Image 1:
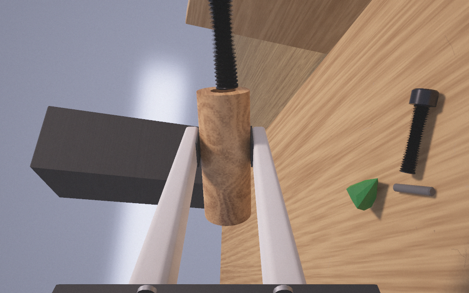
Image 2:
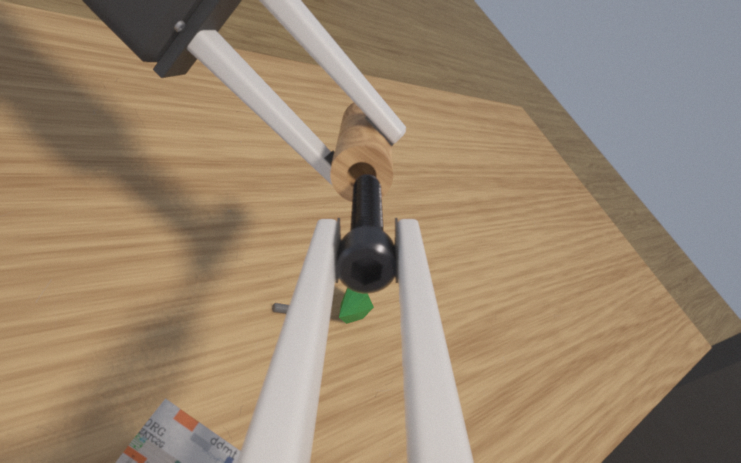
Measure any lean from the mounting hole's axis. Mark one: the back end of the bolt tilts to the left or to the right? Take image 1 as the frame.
left
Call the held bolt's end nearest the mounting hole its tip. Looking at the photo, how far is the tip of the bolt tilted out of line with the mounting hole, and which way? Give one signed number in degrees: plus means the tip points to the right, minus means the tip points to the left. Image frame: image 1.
2°
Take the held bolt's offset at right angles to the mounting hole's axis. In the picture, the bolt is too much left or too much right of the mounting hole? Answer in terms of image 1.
Too much right
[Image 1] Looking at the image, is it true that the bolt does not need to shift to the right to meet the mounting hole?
Yes
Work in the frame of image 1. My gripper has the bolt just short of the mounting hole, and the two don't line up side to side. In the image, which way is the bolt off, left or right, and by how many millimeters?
Right, 2 mm
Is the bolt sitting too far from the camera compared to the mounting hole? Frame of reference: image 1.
Yes
